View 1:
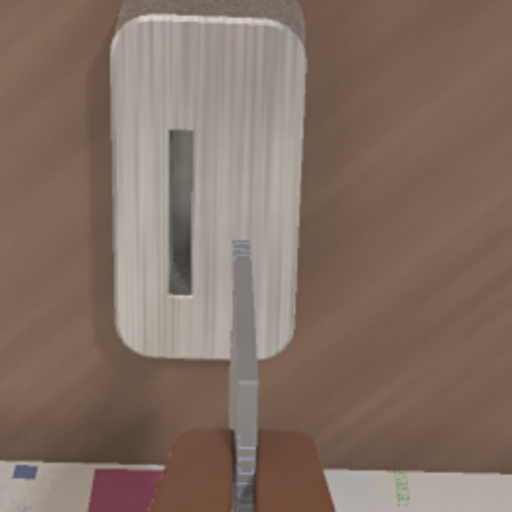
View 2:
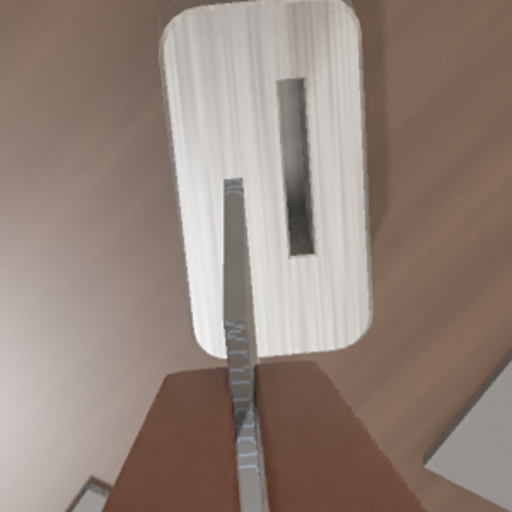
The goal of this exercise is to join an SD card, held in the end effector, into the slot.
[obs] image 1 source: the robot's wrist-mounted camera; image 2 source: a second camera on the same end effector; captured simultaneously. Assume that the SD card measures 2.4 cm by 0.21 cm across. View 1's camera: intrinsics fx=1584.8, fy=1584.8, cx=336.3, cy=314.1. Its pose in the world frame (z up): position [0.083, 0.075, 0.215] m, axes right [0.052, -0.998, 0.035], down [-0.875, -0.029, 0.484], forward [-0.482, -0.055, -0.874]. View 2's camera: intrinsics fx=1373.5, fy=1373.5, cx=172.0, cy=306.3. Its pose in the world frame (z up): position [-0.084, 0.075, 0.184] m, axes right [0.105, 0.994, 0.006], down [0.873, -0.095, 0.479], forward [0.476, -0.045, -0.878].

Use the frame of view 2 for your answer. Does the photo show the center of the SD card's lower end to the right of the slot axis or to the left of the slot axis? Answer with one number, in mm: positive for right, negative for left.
-8.7
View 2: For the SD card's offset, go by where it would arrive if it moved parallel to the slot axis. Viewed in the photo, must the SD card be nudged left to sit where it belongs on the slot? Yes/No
No
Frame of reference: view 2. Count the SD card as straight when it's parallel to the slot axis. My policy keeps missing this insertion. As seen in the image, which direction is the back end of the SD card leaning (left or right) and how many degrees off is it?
Left, 2 degrees
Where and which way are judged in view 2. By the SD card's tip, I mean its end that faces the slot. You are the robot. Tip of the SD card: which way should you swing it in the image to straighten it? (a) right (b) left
b
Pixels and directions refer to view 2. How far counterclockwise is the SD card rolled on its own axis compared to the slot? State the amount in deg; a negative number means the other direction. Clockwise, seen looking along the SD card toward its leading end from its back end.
0
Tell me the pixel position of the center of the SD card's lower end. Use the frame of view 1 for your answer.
(239, 327)
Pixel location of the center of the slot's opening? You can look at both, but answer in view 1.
(180, 215)
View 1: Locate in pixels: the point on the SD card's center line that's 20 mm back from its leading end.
(242, 416)
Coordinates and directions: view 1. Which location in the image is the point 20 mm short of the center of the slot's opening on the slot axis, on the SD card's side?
(172, 283)
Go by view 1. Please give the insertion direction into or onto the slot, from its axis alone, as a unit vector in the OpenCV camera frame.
[-0.03, -0.48, 0.87]
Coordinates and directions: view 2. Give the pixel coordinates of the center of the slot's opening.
(297, 171)
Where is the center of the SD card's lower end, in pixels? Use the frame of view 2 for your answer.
(242, 275)
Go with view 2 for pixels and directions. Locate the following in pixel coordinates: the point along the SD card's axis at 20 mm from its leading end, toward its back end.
(244, 365)
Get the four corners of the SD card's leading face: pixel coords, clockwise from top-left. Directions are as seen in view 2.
(223, 178), (242, 176), (259, 365), (241, 366)
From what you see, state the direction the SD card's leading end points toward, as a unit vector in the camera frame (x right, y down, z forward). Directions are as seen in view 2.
[0.03, -0.47, 0.88]
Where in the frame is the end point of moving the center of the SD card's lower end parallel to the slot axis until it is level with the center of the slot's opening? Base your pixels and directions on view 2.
(230, 172)
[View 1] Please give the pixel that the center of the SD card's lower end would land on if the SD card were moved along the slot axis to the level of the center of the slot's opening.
(243, 222)
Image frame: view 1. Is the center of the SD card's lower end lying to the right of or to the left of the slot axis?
right
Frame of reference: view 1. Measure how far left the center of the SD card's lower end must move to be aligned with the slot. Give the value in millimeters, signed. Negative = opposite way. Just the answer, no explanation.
8.8
